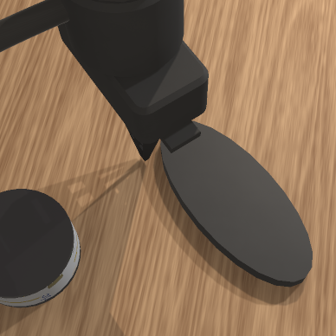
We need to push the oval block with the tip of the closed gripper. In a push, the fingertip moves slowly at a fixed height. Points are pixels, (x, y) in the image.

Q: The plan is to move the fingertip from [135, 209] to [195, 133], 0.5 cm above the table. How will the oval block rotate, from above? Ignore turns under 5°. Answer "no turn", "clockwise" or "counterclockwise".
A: clockwise
